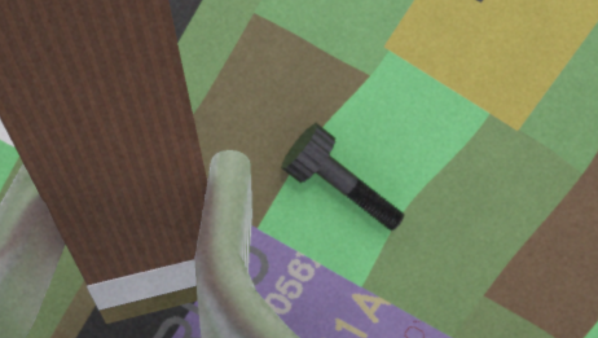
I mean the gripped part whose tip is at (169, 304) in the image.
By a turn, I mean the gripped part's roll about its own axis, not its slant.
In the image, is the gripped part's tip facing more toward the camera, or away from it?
Away
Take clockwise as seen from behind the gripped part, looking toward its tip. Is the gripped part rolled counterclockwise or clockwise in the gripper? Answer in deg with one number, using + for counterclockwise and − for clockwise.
14.6
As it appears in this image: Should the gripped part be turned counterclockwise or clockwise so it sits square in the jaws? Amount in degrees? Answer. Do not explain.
Clockwise, 14.6°
